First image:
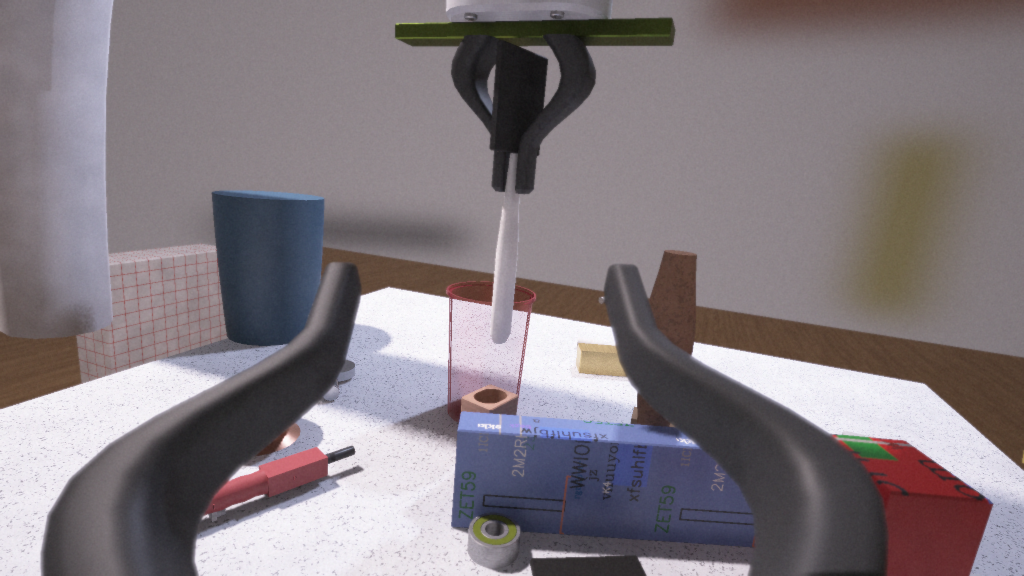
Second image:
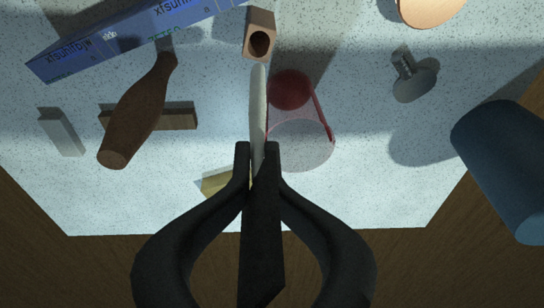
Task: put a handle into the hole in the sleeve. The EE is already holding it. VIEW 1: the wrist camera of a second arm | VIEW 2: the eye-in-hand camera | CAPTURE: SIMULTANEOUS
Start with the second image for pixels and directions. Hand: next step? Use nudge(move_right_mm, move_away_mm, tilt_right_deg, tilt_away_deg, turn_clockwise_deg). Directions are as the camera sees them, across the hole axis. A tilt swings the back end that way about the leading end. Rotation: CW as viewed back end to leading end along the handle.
nudge(0.8, -3.6, 0, 0, -3)
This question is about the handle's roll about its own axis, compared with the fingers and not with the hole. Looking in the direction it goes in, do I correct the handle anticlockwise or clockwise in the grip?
anticlockwise
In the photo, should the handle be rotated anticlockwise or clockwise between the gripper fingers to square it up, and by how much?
It should be rotated 17° anticlockwise between the fingers.
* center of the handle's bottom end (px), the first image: [499, 342]
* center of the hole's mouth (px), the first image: [490, 395]
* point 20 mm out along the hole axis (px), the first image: [493, 354]
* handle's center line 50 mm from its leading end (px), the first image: [508, 230]
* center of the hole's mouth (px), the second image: [258, 44]
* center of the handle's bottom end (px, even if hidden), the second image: [257, 68]
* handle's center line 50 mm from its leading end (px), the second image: [257, 123]
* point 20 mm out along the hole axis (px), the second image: [258, 58]
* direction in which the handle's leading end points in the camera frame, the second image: [-0.04, -0.68, 0.73]
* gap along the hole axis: 24.9 mm
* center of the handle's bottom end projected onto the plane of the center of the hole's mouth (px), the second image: [257, 50]
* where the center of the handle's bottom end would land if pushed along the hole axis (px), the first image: [495, 393]
